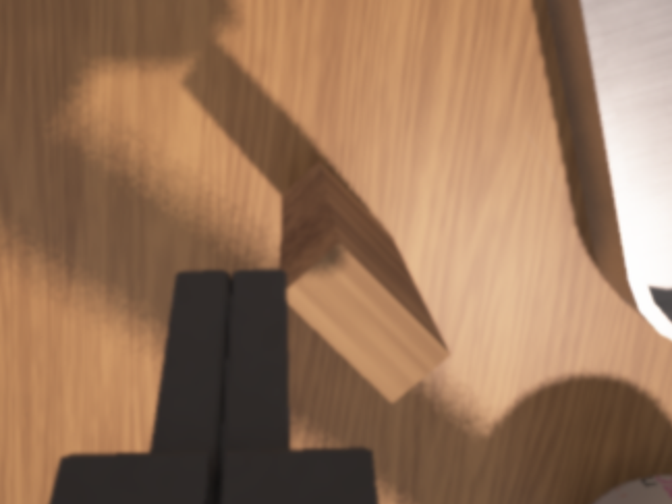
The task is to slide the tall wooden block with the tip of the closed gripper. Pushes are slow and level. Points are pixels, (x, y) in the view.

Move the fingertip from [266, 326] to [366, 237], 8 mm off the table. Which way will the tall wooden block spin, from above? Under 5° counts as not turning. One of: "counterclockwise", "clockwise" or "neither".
counterclockwise
